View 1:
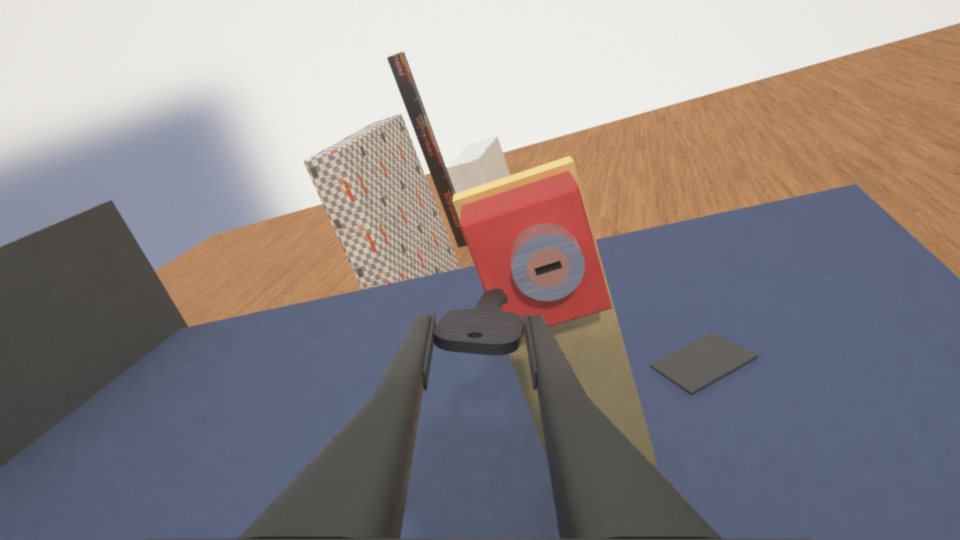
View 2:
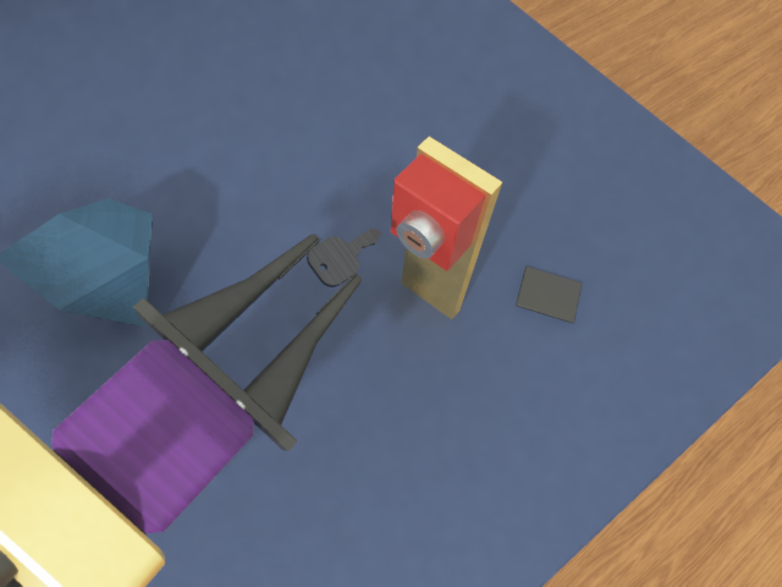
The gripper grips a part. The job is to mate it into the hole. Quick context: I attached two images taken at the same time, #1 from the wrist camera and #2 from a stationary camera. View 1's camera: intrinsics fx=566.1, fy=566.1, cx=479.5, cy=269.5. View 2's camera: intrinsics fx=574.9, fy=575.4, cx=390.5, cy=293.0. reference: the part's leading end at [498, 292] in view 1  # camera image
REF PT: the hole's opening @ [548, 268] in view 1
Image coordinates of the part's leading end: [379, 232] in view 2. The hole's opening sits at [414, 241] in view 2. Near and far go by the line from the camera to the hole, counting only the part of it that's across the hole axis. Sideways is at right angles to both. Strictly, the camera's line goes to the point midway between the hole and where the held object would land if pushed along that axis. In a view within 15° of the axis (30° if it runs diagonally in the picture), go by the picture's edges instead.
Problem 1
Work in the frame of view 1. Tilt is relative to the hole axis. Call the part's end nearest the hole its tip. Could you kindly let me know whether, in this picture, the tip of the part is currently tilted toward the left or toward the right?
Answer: The tip is tilted toward the right.
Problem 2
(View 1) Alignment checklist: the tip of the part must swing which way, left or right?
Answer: left
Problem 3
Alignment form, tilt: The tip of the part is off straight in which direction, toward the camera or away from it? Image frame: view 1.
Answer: The tip is off straight by 8° away from the camera.
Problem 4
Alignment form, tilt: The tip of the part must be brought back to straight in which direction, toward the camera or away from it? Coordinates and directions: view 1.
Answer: The tip must be brought back 8° toward the camera.
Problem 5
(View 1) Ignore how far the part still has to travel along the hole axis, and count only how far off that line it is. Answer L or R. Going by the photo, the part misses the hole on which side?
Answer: L
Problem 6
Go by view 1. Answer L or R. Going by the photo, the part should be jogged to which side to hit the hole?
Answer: R
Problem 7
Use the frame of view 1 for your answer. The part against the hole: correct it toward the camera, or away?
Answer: toward the camera
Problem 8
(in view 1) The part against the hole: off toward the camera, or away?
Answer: away
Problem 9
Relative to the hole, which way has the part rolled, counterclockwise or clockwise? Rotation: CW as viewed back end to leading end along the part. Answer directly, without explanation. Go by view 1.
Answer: clockwise
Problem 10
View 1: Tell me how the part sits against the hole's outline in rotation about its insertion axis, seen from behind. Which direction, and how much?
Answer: Clockwise, 19 degrees
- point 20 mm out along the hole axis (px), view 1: [555, 293]
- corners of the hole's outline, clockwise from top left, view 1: [534, 268], [560, 260], [562, 267], [536, 275]
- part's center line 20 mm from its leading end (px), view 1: [488, 313]
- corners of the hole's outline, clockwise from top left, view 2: [407, 235], [421, 244], [420, 247], [407, 238]
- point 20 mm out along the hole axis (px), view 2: [391, 265]
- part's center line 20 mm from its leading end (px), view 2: [351, 250]
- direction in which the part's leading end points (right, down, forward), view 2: [0.72, -0.51, 0.47]
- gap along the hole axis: 8 mm
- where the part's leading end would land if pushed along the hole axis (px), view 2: [389, 223]
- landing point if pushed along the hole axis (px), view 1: [498, 281]
